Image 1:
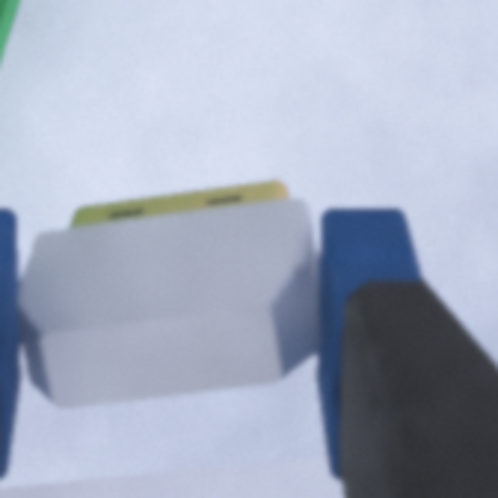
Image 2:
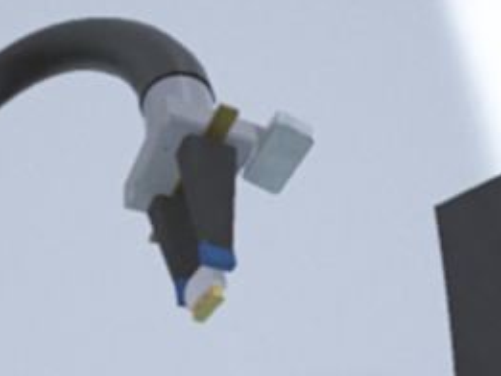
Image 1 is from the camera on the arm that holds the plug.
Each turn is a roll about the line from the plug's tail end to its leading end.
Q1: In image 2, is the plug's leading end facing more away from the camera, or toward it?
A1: toward
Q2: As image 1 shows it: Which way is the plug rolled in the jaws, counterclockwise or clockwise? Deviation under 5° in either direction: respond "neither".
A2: counterclockwise
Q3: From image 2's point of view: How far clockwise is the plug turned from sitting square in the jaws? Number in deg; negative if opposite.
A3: 10
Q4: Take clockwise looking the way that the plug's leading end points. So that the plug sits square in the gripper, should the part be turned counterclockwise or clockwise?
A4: clockwise
